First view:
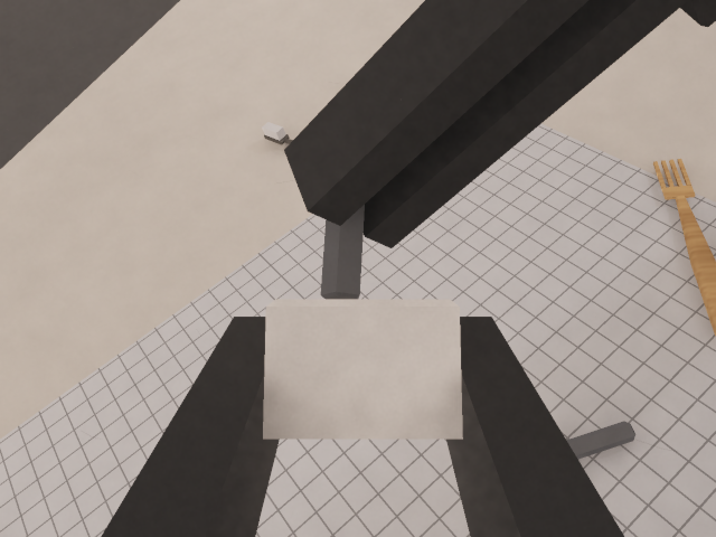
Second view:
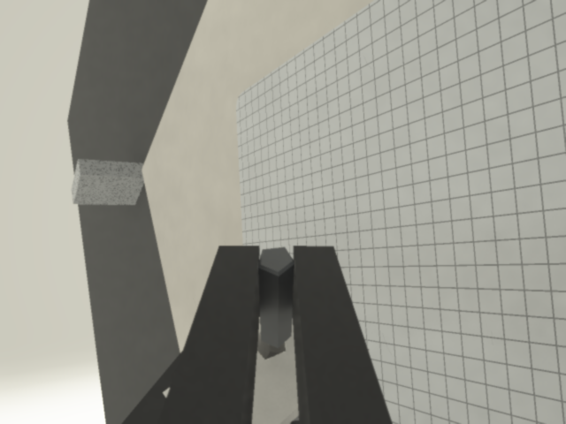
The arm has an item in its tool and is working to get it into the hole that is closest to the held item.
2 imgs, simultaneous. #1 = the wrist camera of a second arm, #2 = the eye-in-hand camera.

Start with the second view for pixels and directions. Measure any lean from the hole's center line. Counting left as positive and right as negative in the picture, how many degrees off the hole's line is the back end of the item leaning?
-7°
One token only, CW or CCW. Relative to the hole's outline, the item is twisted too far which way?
CCW
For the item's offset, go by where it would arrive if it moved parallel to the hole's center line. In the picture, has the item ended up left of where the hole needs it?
No
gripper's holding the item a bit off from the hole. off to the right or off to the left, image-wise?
to the right
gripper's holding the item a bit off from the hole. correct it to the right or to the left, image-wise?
to the left
